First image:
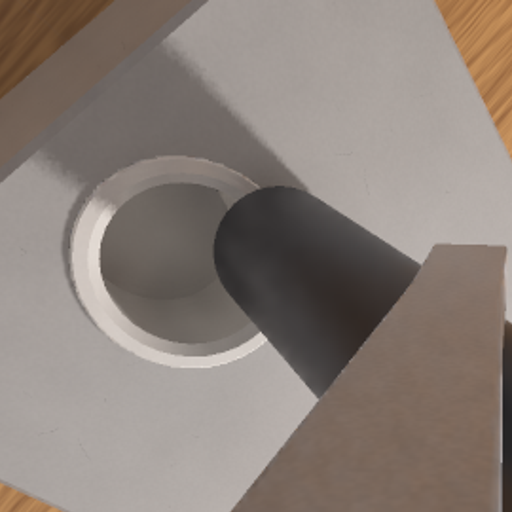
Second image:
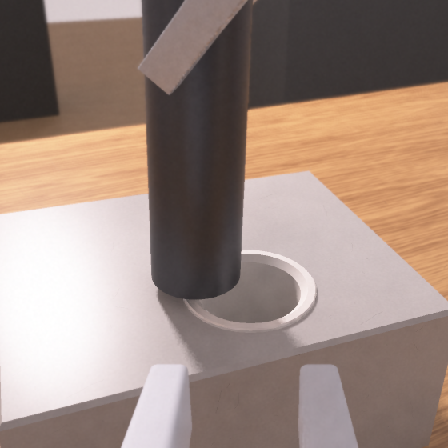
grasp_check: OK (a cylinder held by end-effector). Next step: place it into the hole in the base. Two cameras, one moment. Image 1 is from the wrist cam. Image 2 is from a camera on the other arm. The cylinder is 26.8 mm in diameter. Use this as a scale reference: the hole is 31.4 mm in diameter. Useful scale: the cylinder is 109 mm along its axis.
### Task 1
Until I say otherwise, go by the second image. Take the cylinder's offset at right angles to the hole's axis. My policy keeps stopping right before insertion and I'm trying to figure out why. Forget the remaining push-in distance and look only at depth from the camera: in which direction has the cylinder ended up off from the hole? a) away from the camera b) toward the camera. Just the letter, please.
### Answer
a
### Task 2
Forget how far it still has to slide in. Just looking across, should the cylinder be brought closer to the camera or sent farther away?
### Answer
closer
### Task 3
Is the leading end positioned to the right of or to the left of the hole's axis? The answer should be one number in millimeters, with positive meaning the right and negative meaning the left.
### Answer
-16
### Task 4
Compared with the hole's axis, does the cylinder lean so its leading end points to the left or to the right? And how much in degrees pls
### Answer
1.3° left
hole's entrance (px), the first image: [196, 271]
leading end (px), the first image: [283, 255]
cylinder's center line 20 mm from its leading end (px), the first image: [321, 288]
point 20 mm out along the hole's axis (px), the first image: [228, 305]
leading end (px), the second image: [196, 273]
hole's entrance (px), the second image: [249, 285]
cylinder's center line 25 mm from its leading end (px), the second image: [196, 200]
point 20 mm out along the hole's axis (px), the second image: [251, 228]
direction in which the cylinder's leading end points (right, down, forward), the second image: [-0.06, 0.88, 0.46]
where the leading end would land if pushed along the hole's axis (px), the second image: [196, 279]
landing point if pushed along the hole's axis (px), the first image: [279, 252]
